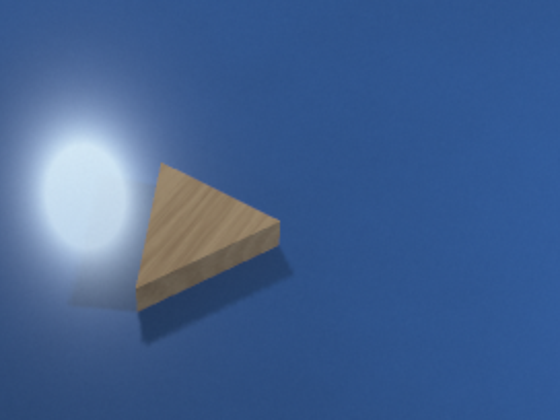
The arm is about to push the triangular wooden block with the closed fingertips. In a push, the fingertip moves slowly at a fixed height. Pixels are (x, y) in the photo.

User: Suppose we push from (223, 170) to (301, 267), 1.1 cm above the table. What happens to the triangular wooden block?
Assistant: It slides, and turns clockwise by about 15° (seen from above).
